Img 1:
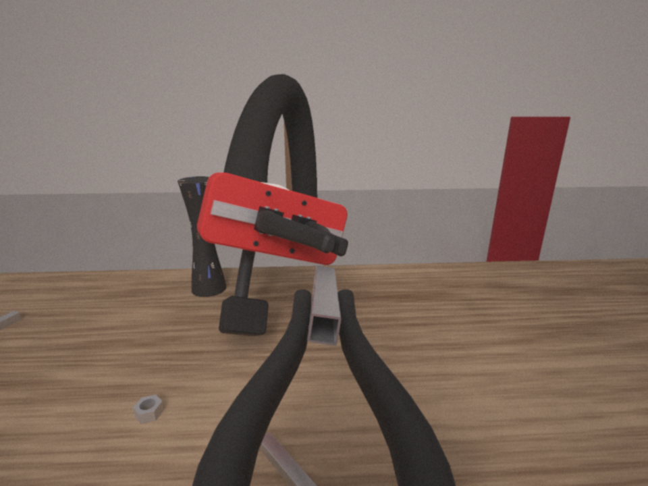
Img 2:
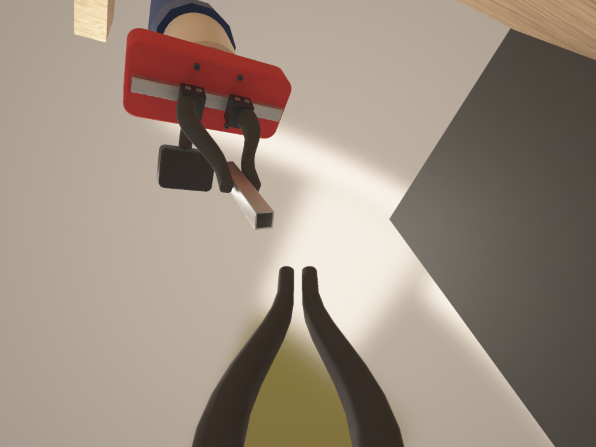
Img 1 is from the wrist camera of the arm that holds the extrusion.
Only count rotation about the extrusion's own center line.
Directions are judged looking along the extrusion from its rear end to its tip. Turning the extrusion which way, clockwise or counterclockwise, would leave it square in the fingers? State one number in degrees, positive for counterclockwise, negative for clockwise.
+9
